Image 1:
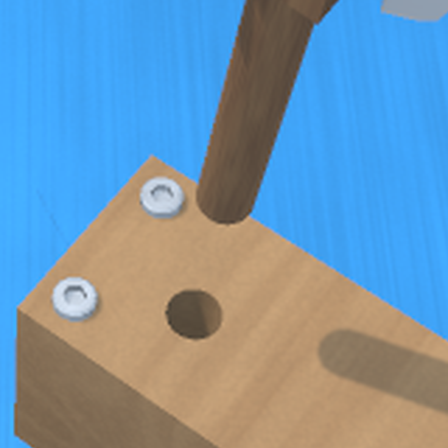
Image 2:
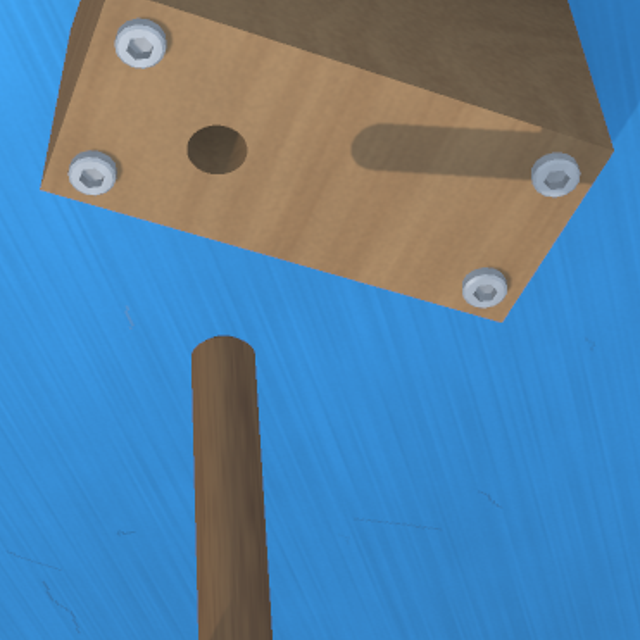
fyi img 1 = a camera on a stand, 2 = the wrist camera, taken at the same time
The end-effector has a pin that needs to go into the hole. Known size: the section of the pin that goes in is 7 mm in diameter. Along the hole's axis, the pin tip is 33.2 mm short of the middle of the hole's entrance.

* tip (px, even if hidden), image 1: (224, 200)
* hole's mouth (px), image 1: (194, 314)
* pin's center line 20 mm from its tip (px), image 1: (246, 126)
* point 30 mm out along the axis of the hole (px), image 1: (216, 192)
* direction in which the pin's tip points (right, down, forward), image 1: [-0.01, 0.48, 0.88]
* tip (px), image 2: (222, 350)
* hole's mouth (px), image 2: (217, 150)
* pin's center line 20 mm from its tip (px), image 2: (229, 507)
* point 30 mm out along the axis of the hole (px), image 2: (210, 310)
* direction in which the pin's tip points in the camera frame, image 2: [-0.05, -0.76, 0.65]
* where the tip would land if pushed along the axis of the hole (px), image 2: (228, 168)
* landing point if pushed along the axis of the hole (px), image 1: (199, 335)
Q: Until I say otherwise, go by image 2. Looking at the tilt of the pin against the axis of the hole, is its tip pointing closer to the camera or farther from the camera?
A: closer
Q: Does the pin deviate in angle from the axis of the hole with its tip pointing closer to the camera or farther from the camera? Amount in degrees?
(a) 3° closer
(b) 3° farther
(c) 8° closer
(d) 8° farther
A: c
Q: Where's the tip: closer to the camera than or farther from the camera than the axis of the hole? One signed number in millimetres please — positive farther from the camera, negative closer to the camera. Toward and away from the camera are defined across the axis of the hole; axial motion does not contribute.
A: +2.8
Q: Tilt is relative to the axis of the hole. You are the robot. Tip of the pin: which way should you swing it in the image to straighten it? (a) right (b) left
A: a
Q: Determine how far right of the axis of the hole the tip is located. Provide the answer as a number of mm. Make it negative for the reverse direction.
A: +1.5
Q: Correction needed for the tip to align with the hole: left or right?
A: left
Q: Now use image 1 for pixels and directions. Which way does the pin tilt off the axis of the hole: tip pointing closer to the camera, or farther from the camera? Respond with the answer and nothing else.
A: farther
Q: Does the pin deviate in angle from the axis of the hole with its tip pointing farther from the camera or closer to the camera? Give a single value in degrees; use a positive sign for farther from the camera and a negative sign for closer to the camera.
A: +9
